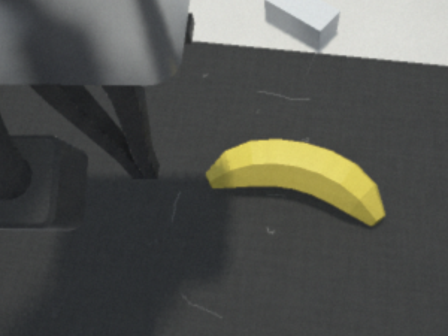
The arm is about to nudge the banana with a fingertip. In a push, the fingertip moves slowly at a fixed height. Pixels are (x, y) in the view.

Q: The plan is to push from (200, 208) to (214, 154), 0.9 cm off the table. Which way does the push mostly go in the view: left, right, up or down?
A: up

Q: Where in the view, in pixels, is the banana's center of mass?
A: (298, 172)

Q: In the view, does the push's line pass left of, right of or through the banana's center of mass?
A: Left of it

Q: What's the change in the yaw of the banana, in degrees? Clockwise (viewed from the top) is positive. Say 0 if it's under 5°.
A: 22
